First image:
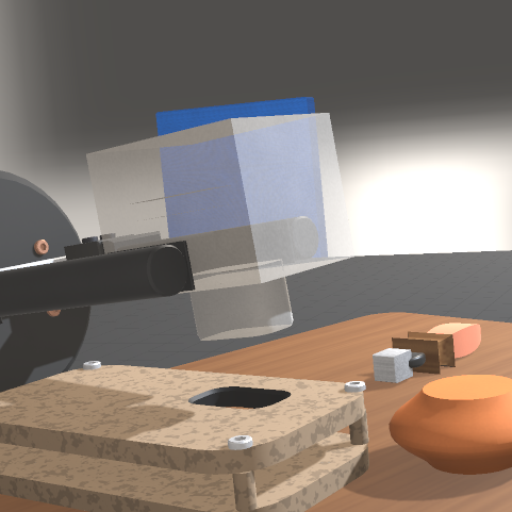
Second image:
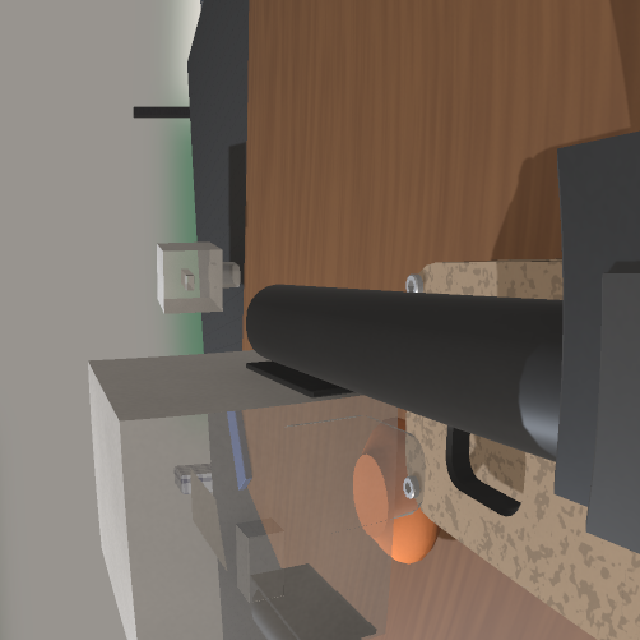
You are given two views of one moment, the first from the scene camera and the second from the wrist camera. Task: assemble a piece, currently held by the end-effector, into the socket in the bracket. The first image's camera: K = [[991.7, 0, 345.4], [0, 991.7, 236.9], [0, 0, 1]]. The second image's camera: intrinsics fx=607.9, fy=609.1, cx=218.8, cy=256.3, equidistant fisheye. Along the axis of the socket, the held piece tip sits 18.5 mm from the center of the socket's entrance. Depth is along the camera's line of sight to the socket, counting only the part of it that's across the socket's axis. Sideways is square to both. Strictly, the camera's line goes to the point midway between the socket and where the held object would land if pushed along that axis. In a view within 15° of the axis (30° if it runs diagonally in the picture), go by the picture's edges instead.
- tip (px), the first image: (246, 332)
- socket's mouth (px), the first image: (239, 397)
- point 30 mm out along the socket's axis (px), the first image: (228, 289)
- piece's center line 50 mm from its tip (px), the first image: (211, 148)
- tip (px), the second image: (388, 461)
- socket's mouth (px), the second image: (481, 460)
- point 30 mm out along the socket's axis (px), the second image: (345, 485)
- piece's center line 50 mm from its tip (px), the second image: (131, 500)
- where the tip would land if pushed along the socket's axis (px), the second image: (467, 447)
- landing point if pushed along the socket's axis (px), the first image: (252, 399)
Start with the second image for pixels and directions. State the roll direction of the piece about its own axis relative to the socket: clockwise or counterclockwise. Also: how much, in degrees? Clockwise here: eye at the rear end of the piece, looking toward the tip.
counterclockwise, 0.2 degrees
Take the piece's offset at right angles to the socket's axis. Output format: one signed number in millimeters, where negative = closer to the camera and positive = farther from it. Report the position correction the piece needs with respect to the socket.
-4.7
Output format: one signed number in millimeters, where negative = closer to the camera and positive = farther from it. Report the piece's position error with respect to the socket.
4.7
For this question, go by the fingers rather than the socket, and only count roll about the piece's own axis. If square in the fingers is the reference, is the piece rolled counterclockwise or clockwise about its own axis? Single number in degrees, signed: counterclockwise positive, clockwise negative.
0.0
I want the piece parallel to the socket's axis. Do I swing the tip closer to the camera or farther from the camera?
closer
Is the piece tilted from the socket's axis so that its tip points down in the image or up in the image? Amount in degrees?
up, 2.2 degrees
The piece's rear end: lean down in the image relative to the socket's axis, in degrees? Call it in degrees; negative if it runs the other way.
+2.2
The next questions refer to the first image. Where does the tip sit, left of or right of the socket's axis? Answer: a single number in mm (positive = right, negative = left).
+3.5
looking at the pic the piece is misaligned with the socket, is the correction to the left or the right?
to the left
